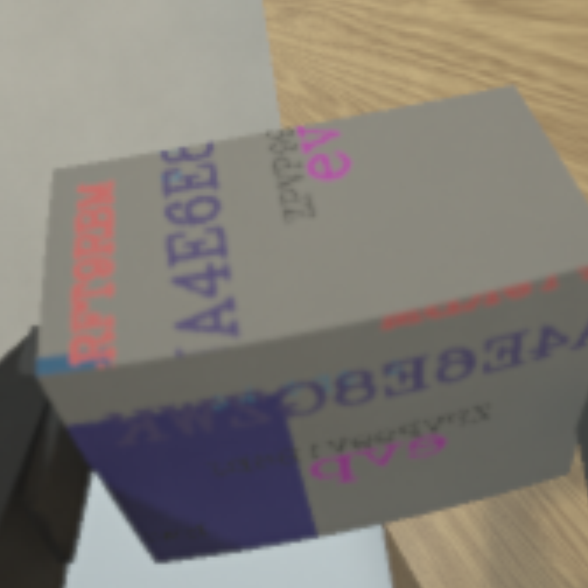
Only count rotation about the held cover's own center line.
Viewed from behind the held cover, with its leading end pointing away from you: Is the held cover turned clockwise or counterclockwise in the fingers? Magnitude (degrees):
4° counterclockwise

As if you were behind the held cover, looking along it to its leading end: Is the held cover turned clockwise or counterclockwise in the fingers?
counterclockwise
